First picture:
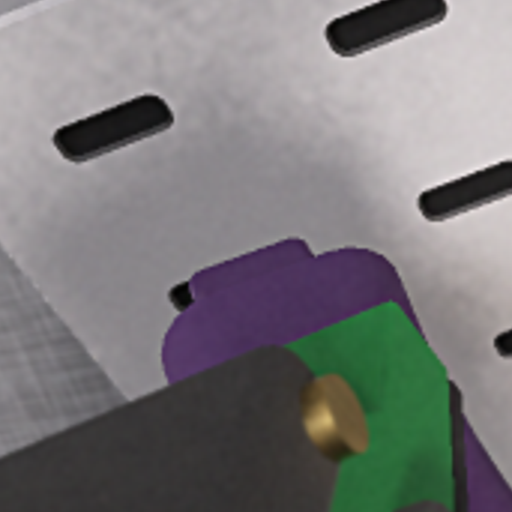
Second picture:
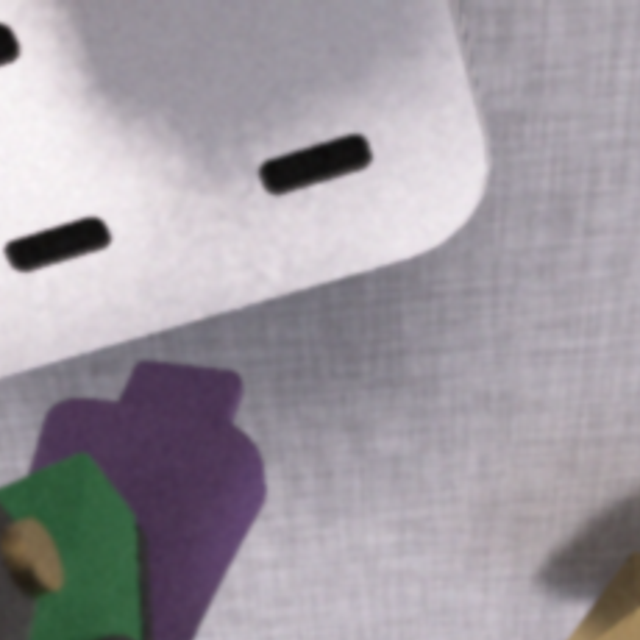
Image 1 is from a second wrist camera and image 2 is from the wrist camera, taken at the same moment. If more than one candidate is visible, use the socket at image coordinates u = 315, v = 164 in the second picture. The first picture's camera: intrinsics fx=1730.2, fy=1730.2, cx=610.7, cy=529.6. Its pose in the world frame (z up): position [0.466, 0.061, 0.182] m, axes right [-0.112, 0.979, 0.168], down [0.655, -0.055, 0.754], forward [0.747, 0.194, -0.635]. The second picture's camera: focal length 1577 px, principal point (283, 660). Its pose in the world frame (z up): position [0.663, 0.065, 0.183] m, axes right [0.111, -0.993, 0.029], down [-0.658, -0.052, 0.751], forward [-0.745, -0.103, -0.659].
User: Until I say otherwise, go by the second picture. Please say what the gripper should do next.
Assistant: Swing the gripped piece's rear end 16° to the right and 5° toward the viewer, pivoting on its tip. Twist it 14° anticlockwise, as seen from its rear end. Shift the gripped piece 13.2 mm to the right and 4.6 mm toward the viewer. Then guide it straight in.
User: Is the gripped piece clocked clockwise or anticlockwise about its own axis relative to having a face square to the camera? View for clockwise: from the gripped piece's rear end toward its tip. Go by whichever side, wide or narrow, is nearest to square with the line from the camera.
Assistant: anticlockwise
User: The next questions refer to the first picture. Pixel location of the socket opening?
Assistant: (113, 128)
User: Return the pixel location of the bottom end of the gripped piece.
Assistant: (248, 268)
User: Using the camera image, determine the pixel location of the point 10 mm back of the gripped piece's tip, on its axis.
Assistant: (284, 331)
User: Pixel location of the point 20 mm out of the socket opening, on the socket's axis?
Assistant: (110, 260)
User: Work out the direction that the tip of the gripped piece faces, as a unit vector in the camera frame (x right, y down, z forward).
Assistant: [-0.44, -0.63, 0.65]
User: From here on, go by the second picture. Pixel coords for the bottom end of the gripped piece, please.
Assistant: (190, 377)
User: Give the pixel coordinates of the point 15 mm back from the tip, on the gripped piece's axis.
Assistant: (142, 490)
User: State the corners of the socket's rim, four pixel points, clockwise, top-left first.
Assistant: (259, 166), (361, 133), (371, 163), (270, 194)
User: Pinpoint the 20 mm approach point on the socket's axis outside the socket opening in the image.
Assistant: (324, 276)
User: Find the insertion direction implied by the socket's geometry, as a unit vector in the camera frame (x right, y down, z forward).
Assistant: [-0.03, -0.75, 0.66]
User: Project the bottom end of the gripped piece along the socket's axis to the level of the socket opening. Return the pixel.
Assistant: (192, 206)
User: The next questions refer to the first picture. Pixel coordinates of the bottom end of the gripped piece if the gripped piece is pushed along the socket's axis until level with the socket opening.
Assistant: (238, 75)
